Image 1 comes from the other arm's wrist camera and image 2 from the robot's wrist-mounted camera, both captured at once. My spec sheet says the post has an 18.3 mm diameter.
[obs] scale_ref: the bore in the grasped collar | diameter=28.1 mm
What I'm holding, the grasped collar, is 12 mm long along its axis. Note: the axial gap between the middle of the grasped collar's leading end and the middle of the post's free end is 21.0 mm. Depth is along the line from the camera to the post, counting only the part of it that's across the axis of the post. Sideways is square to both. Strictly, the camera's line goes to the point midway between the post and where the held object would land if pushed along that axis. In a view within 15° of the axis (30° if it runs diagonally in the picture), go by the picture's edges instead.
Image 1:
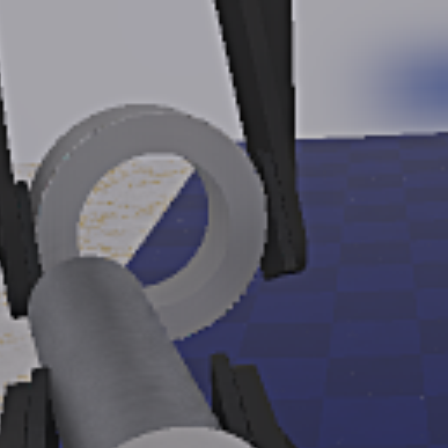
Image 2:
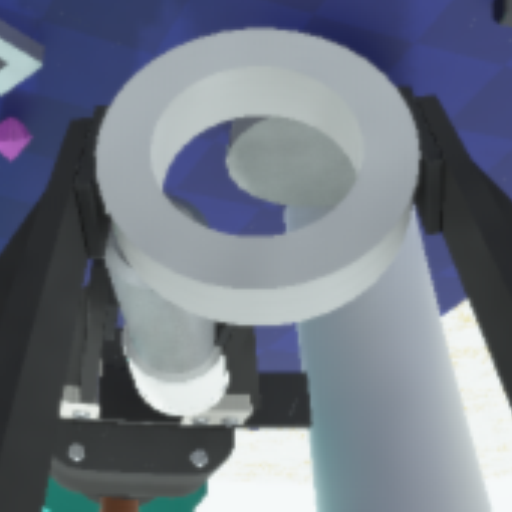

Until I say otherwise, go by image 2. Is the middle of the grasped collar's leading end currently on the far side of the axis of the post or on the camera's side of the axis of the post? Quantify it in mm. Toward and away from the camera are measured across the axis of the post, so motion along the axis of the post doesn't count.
Camera's side, 3.1 mm
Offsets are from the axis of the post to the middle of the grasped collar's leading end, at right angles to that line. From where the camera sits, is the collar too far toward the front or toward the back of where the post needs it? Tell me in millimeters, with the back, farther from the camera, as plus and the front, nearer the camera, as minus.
-3.1 mm
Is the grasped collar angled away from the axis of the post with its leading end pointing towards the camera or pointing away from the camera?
Towards
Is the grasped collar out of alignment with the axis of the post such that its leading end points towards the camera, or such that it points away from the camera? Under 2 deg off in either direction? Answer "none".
Towards
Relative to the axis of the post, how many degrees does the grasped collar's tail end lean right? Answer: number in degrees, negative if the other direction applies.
-4
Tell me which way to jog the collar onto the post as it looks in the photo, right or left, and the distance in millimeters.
Left, 16.2 millimeters
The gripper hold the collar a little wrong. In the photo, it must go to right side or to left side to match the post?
Left side
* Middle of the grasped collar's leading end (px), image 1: (155, 231)
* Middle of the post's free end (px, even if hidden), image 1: (84, 305)
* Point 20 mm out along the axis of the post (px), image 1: (66, 259)
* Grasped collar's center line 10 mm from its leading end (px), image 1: (140, 219)
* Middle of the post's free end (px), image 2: (155, 235)
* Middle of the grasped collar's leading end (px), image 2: (260, 191)
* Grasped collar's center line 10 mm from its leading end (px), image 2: (257, 153)
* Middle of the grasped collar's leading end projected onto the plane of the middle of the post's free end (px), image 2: (256, 248)
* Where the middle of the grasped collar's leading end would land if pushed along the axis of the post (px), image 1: (185, 275)
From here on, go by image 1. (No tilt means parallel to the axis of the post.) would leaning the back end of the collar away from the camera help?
no
